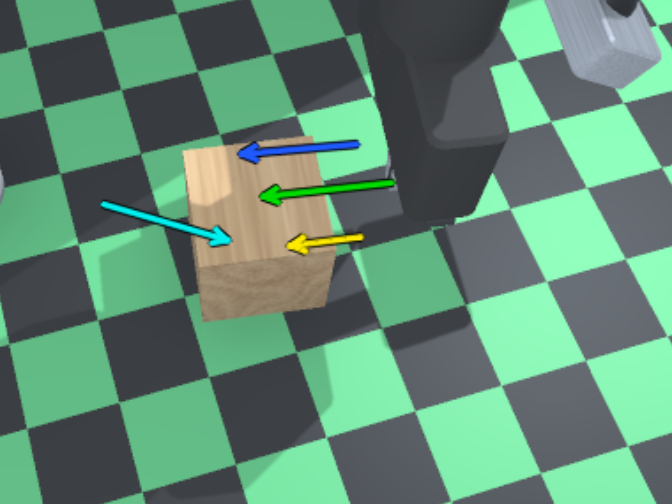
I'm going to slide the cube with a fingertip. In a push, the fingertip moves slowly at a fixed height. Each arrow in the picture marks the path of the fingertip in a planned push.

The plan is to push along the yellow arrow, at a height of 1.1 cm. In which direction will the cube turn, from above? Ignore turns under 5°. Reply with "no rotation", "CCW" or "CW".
no rotation
